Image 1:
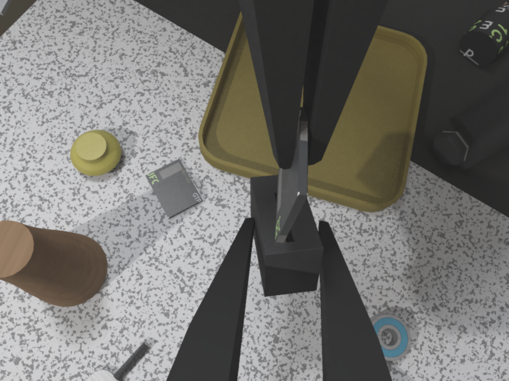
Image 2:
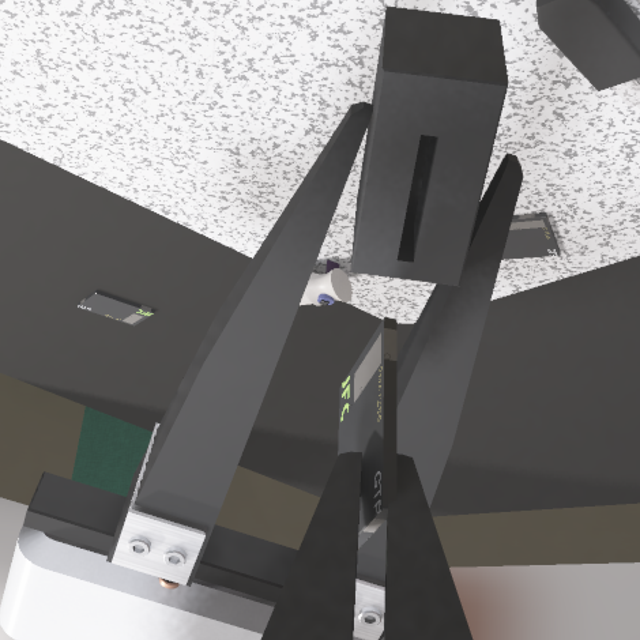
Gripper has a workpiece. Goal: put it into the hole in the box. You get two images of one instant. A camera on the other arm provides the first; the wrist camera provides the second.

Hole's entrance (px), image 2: (417, 201)
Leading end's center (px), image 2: (367, 354)
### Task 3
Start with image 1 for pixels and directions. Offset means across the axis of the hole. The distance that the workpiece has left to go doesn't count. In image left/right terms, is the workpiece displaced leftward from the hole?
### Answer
Yes
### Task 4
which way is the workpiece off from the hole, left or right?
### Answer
left
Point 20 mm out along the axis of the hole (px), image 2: (416, 267)
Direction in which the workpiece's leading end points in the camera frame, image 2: [0.06, -0.87, 0.48]
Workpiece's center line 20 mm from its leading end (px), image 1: (293, 173)
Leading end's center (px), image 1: (280, 206)
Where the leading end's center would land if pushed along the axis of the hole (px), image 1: (277, 253)
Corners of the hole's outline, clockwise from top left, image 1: (274, 192), (281, 191), (295, 241), (286, 242)
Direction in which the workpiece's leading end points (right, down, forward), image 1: [-0.11, 0.45, 0.89]
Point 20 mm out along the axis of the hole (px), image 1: (286, 174)
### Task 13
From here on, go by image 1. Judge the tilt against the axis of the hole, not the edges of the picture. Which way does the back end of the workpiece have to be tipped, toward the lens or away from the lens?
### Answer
Away from the lens
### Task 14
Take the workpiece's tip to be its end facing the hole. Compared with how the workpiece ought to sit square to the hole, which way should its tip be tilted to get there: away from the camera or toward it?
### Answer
Toward it
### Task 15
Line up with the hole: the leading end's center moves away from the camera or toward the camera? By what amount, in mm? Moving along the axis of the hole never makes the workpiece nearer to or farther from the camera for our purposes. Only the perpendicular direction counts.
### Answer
Away, 17.5 mm
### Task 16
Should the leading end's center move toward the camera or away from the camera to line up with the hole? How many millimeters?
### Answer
Away, 17.5 mm
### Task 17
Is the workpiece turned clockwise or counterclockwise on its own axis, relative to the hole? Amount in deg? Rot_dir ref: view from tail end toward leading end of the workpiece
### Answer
Clockwise, 10.6 degrees
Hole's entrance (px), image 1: (283, 215)
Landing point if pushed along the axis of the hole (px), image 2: (371, 276)
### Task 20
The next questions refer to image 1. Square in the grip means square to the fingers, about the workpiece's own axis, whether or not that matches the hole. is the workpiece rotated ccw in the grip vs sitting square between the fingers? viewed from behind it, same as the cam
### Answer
no
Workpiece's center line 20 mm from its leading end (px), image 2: (365, 464)
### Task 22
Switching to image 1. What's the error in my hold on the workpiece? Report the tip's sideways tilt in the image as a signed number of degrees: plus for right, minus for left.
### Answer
-8.4°
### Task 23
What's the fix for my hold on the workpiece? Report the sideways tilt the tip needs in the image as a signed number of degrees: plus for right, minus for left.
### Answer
8.4°
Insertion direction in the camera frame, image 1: [0.00, 0.73, 0.69]
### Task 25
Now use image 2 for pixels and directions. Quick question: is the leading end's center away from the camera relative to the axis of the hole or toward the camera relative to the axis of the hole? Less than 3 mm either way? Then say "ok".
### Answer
Away
